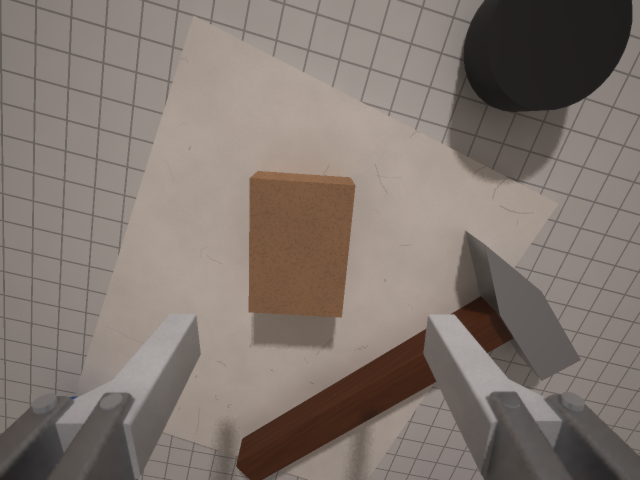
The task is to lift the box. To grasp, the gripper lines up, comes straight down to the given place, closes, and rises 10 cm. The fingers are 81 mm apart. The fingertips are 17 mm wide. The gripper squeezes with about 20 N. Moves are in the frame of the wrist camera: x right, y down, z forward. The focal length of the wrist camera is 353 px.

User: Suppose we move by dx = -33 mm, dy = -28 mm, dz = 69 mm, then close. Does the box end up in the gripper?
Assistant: No

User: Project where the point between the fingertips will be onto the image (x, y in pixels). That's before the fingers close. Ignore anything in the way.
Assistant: [255, 251]

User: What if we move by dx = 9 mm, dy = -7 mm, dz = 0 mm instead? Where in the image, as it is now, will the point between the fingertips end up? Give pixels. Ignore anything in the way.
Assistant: [338, 316]

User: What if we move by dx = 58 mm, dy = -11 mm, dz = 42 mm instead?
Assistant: [437, 288]

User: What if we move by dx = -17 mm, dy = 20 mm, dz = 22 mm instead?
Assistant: [272, 367]

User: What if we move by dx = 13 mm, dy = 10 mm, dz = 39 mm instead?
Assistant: [342, 333]
